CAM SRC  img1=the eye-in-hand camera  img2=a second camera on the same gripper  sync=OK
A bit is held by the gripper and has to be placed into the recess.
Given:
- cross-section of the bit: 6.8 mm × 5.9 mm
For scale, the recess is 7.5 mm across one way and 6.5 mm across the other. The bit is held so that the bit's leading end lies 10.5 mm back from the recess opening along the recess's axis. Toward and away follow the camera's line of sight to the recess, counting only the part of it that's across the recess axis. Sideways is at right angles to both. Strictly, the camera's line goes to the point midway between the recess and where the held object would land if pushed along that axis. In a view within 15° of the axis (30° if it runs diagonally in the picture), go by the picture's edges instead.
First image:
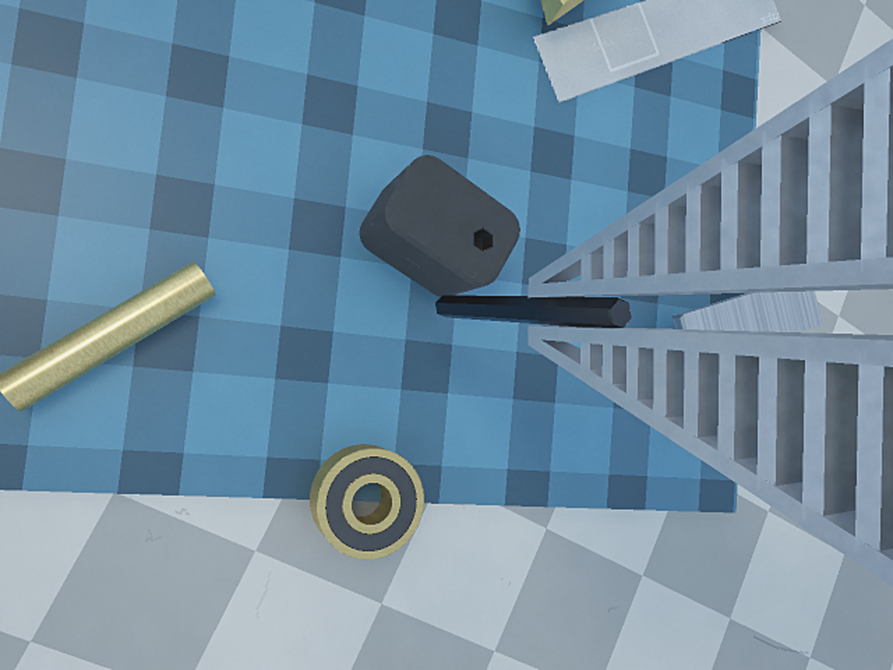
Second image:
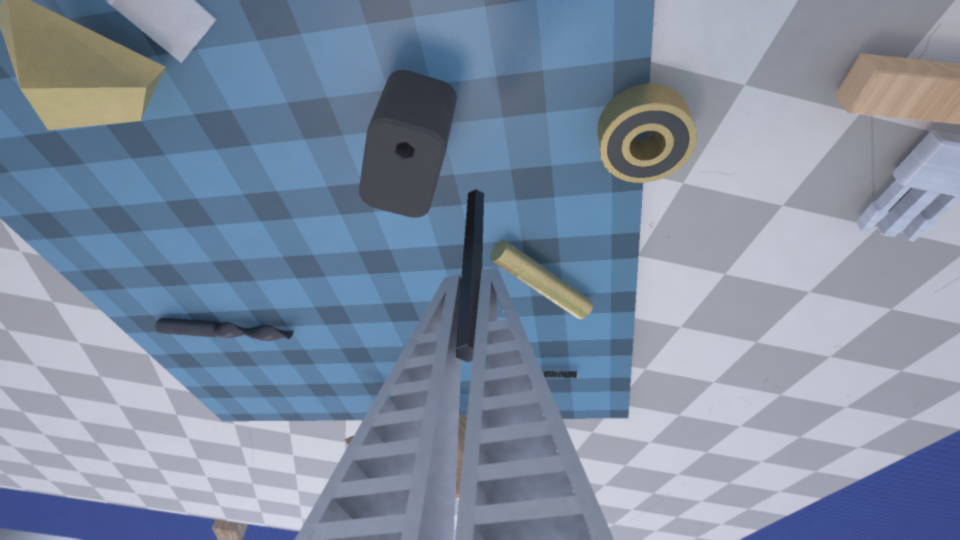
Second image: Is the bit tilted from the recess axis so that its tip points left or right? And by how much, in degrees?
1° left
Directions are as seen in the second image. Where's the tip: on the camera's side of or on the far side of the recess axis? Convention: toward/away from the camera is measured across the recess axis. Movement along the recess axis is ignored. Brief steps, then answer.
The second image: tip at [476, 196], recess at [404, 151]
The first image: tip at [444, 306], recess at [483, 239]
Let g be the gap along the axis, d the offset away from the second image's camera, and s the offset to the right in the second image
s ≈ 28.1 mm
In the second image it looks 7.1 mm out along the axis: 0.6 g + 0.8 d - 0.1 s = 7.1
In the first image it looks -18.4 mm out along the axis: 0.42 g - 0.54 d - 0.73 s = -18.4
Solving: g = 10.7 mm, d = 4.4 mm
So: Far side
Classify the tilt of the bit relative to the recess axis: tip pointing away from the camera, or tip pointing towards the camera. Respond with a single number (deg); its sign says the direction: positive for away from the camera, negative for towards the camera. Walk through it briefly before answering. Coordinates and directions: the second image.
Tip at [476, 196]
50 mm back along its center line: [471, 285]
If it were straight, that would be at [461, 306]
The difference has a component of 19.8 px towards the camera
At about 2.25 px/mm, that's 19.8 / 2.25 = 8.8 mm
Its rear end leans asin(8.8 / 50) = 10° that way, so its tip points away from the camera
So: 10
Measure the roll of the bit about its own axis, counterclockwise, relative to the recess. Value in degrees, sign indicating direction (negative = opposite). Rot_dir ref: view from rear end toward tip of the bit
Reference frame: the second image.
15
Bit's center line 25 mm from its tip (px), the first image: [488, 308]
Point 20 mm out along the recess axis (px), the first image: [510, 227]
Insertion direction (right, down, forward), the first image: [-0.34, 0.05, 0.94]
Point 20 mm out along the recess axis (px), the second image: [394, 185]
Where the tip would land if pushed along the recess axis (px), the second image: [478, 178]
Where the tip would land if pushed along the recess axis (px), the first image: [432, 309]
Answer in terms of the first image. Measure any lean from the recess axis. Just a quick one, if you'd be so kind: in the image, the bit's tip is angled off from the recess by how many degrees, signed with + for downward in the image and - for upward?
-8°
